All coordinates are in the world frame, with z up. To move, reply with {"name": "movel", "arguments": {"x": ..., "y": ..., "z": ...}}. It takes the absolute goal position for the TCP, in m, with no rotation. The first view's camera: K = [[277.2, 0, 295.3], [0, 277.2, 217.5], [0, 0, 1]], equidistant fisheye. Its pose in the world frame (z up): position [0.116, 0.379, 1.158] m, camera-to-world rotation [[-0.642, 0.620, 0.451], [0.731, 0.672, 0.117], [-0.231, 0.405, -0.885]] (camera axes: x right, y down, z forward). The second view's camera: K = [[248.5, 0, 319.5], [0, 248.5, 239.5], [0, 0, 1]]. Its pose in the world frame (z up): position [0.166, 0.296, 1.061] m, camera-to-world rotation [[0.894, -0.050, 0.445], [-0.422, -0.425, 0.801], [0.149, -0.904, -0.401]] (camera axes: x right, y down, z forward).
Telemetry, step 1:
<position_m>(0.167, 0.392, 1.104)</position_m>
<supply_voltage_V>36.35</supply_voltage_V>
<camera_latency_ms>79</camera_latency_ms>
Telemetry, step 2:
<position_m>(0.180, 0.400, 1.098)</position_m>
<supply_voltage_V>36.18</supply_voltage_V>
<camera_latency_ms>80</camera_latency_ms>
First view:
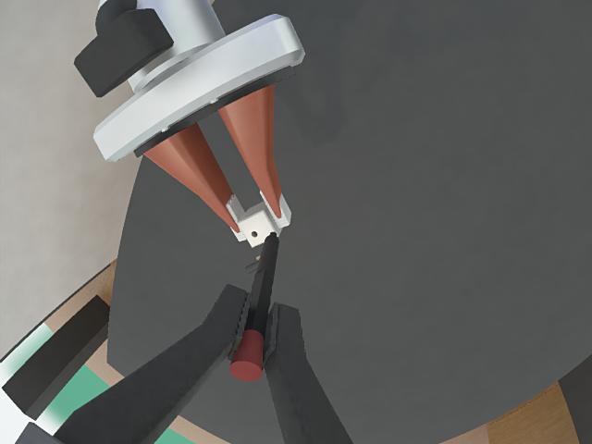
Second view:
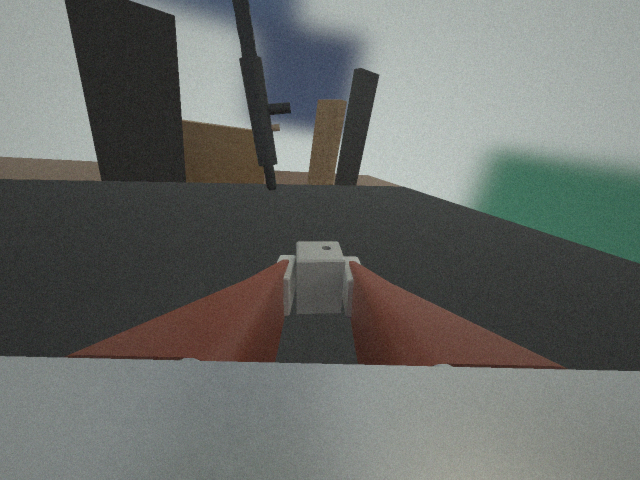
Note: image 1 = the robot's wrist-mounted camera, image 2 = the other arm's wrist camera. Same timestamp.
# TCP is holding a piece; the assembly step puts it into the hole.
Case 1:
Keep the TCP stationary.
{"name": "movel", "arguments": {"x": 0.180, "y": 0.400, "z": 1.098}}
